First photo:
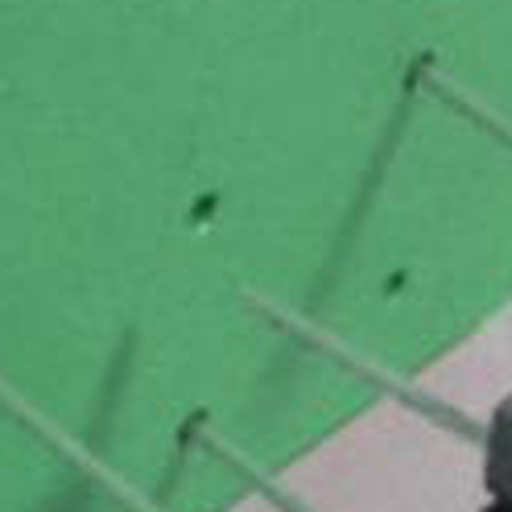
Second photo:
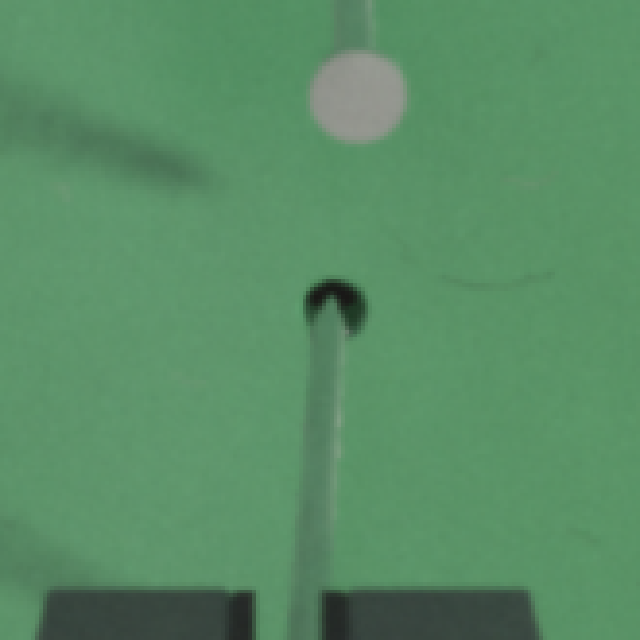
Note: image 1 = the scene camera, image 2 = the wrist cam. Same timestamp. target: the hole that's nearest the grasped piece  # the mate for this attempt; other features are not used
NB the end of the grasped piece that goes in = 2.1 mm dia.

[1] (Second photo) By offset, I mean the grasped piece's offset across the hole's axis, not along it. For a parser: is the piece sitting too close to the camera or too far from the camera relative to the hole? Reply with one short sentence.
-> It is too close to the camera.
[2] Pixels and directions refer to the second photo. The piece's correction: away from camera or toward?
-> Away from the camera.
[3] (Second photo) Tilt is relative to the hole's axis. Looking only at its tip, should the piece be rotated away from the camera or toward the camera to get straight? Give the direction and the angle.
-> Away from the camera, 10°
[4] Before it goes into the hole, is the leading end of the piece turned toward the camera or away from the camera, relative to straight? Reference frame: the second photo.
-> toward
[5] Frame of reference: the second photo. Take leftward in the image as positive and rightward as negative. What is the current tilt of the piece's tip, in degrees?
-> -4°
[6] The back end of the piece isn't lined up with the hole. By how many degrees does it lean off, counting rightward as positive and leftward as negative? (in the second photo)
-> -4°
